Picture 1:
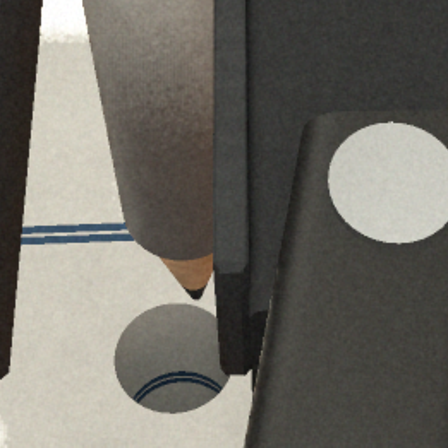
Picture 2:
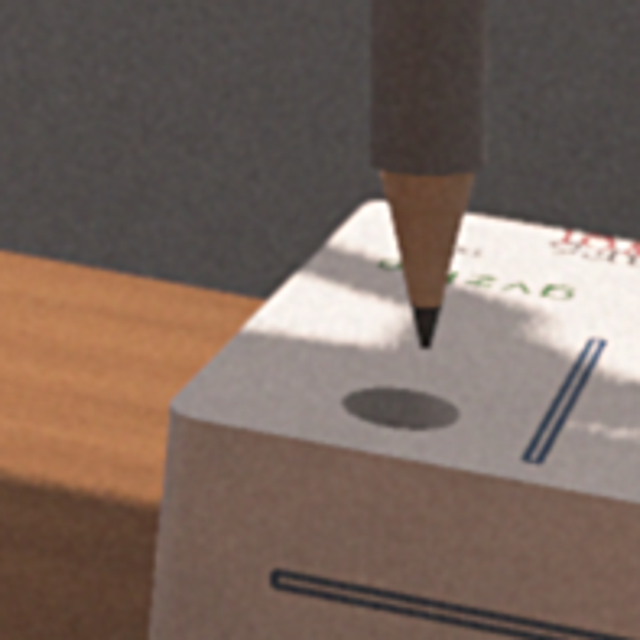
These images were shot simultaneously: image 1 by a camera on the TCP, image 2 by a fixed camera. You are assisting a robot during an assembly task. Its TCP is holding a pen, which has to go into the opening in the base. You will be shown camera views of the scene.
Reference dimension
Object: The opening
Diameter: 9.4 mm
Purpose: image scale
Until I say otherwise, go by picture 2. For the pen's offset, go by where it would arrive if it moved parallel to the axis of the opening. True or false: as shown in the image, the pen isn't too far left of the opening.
True
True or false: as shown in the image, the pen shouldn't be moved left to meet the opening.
False
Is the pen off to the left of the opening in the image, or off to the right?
It's off to the right.
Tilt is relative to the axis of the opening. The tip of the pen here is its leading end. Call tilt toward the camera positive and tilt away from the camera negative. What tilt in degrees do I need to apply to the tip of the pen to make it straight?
-2°
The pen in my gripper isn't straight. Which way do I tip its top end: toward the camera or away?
Toward the camera.
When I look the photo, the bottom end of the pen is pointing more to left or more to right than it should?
right
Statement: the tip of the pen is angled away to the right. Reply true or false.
true
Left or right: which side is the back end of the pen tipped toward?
Left
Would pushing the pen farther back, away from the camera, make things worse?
No
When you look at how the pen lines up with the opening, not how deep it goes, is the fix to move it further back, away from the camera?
Yes
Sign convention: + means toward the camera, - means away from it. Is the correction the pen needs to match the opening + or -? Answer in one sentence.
The correction is -.
